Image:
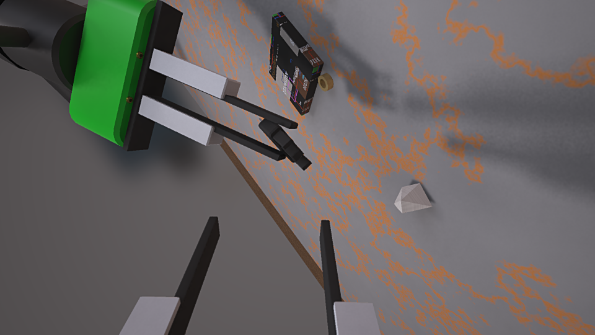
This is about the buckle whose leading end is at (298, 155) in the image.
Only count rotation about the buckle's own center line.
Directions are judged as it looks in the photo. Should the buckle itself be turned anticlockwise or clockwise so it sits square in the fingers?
Anticlockwise
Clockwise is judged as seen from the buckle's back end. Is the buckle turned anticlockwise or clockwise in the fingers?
Anticlockwise
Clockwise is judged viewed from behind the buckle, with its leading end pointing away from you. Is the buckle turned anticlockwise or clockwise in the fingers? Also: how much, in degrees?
Anticlockwise, 29 deg
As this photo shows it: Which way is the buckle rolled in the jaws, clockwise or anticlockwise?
Clockwise
